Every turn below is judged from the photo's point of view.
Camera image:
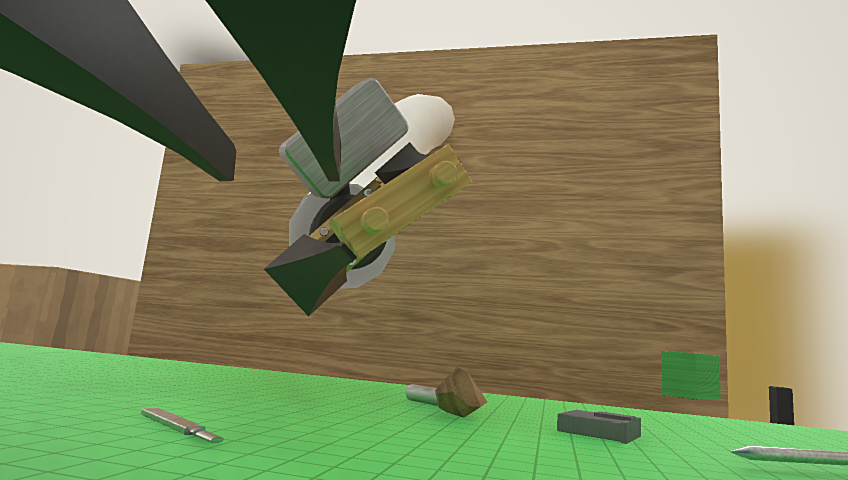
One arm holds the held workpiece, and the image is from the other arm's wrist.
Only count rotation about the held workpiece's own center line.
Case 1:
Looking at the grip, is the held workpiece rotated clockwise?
Yes

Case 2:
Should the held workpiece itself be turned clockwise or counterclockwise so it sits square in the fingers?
Counterclockwise
